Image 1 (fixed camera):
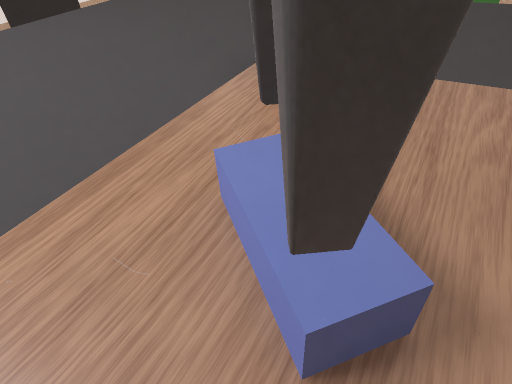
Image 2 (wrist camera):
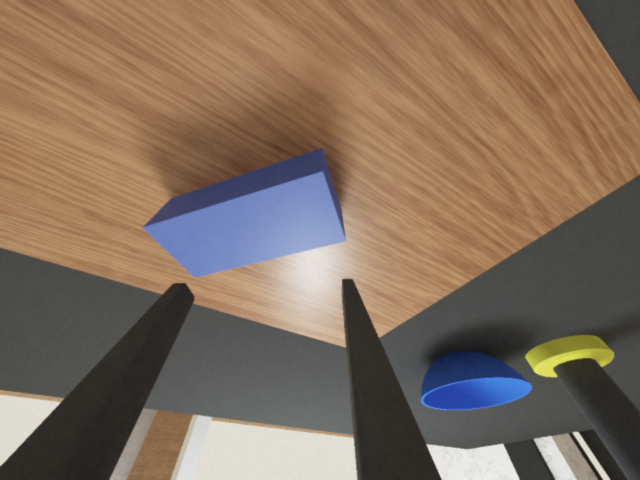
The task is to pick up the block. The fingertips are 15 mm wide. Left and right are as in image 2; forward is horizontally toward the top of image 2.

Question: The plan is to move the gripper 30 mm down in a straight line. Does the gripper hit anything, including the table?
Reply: No
